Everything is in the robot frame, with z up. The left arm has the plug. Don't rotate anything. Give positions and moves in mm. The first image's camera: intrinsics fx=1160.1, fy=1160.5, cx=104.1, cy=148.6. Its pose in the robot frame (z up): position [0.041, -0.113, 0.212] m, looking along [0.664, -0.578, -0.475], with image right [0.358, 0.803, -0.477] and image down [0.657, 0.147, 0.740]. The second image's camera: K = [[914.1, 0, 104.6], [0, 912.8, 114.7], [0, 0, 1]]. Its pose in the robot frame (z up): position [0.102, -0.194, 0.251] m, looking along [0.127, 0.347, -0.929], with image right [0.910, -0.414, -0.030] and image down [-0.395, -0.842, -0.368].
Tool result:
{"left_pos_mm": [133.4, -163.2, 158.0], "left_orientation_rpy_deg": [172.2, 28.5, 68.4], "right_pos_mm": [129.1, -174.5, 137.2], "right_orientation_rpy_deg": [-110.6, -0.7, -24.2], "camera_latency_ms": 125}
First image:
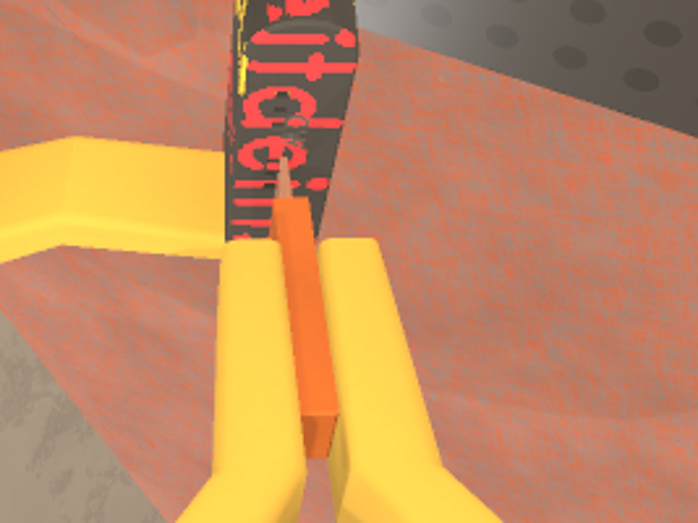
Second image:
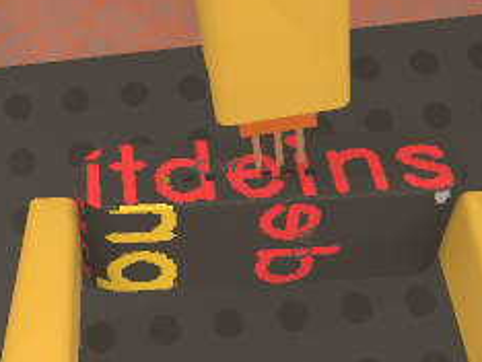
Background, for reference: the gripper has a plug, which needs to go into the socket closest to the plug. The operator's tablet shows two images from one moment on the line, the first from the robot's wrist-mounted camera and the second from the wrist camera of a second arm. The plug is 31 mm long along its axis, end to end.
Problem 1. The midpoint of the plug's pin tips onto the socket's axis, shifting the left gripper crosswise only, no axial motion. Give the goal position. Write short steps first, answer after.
Now at [133.4, -163.2, 158.0]
Move by [0.5, -1.1, 0.4]
x: 133.4 + 0.5 = 133.9
y: -163.2 - 1.1 = -164.3
z: 158.0 + 0.4 = 158.4
So: [133.9, -164.3, 158.4]
